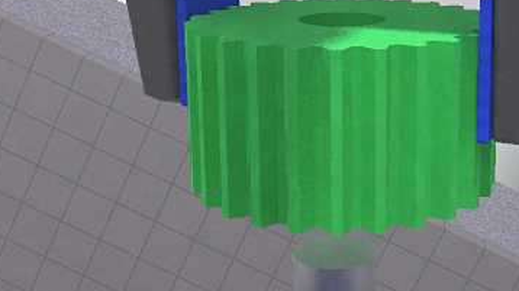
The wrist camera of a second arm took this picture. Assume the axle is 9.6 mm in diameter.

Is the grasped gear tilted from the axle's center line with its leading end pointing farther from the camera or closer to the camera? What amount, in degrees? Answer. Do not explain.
1° farther
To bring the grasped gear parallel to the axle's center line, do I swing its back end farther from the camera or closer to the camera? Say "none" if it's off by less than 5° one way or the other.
none
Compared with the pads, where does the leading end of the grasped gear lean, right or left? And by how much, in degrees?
0°
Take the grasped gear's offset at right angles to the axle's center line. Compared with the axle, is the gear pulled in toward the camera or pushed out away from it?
Pushed out
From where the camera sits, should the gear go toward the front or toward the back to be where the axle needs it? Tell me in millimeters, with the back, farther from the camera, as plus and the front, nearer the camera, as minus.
-2 mm
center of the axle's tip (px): [334, 251]
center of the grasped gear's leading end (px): [342, 174]
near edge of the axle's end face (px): [334, 269]
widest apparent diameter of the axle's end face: 82 px
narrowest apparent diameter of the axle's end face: 34 px
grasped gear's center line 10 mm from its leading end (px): [342, 91]
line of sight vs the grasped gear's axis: 70°
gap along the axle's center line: 9 mm
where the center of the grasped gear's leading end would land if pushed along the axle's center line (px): [342, 245]
